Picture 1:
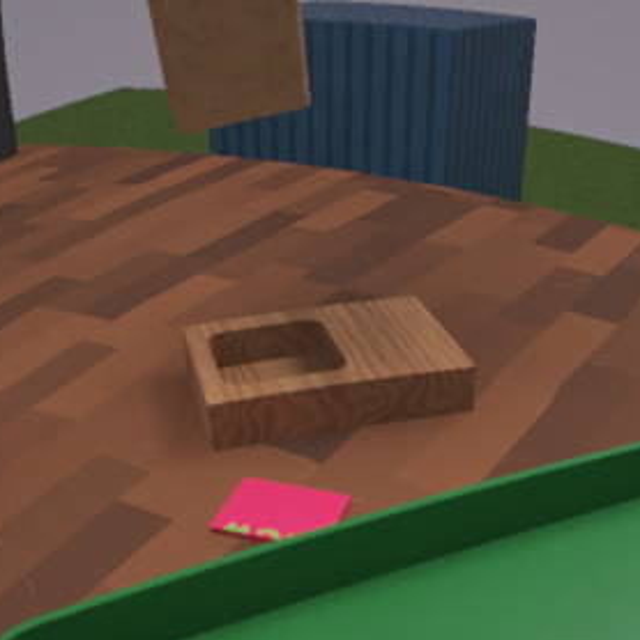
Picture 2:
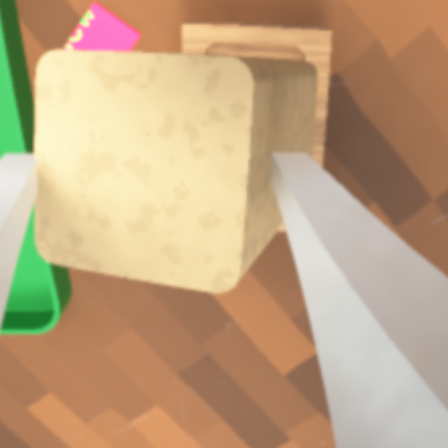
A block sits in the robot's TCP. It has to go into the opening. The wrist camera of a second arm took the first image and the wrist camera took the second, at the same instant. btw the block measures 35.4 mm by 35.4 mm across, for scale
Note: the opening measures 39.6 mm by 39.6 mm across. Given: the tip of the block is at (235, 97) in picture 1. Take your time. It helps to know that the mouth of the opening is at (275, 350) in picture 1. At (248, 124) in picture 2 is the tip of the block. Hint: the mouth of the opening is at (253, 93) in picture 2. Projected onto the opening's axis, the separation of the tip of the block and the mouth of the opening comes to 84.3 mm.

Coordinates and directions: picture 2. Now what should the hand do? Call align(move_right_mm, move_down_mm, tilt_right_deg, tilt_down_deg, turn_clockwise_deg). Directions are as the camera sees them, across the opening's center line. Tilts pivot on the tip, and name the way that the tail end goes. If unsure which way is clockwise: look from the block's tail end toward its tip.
align(-0.1, 8.1, 12, 8, 0)
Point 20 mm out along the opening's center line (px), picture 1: (272, 294)
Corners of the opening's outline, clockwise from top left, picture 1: (205, 334), (319, 318), (351, 368), (224, 387)
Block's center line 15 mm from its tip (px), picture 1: (228, 50)
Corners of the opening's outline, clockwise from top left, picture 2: (204, 41), (306, 46), (300, 145), (202, 139)
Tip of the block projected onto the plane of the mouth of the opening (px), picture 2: (254, 73)
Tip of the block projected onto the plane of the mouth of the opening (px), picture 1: (250, 353)
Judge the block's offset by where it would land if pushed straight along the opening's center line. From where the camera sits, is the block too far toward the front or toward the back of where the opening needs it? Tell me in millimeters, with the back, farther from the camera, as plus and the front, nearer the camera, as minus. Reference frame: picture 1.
-1 mm
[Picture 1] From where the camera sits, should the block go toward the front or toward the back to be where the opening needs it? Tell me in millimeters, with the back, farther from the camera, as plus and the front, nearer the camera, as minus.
+1 mm
